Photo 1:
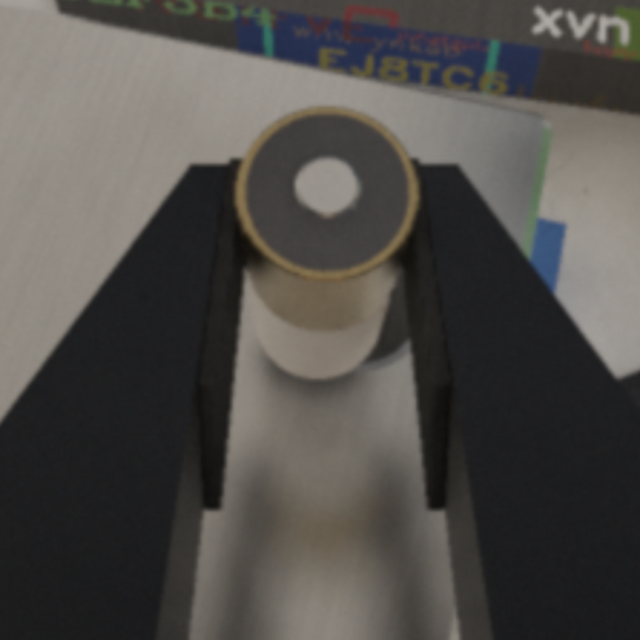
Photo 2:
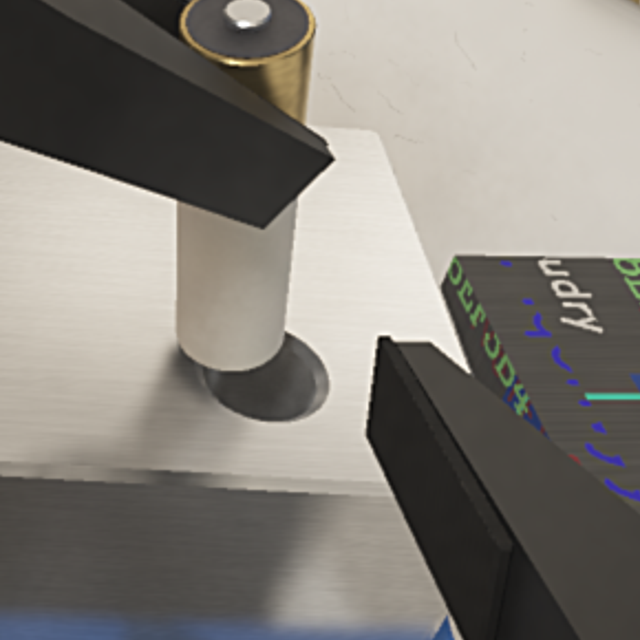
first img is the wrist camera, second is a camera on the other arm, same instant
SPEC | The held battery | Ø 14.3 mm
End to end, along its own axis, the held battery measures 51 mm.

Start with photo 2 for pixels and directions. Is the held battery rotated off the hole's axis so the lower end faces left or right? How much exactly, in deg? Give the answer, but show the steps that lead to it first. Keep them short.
Lower end at x=229, y=331
50 mm back along its center line: x=247, y=20
If it were straight, that would be at x=330, y=3
The difference has a component of 71.7 px left
At about 9.5 px/mm, that's 71.7 / 9.5 = 7.5 mm
Its back end leans asin(7.5 / 50) = 9° that way, so its lower end points right
Final answer: Right, 9 degrees
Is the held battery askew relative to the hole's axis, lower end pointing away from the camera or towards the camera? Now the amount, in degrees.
Away, 8 degrees
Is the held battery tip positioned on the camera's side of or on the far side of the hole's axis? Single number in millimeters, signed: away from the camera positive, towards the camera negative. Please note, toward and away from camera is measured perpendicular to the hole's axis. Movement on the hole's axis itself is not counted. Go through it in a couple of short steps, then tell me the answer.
Photo 2: lower end at x=229, y=331, hole at x=262, y=370
Photo 1: lower end at x=317, y=315, hole at x=355, y=296
Let g be the gap along the axis, d the offset away from photo 2's camera, and s the offset to the right in photo 2
s ≈ -5.6 mm
In photo 2 it looks 3.6 mm out along the axis: 0.72 g + 0.69 d + 0.02 s = 3.6
In photo 1 it looks -4.1 mm across the axis (right is positive): -0.85 d + 0.52 s = -4.1
Solving: g = 3.8 mm, d = 1.4 mm
Final answer: 1.4
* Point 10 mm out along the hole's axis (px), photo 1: x=357, y=260
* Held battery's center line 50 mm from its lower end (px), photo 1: x=327, y=190
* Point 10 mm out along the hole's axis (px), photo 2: x=280, y=317
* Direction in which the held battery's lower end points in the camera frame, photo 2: [0.08, 0.70, 0.71]
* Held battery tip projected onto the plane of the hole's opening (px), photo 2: x=223, y=350
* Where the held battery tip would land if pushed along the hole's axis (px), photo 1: x=317, y=327
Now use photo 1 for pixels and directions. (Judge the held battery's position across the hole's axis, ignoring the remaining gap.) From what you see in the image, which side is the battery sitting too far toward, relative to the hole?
The left
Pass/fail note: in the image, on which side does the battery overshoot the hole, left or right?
Left
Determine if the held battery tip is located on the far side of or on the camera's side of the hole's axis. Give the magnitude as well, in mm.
Camera's side, 3.9 mm
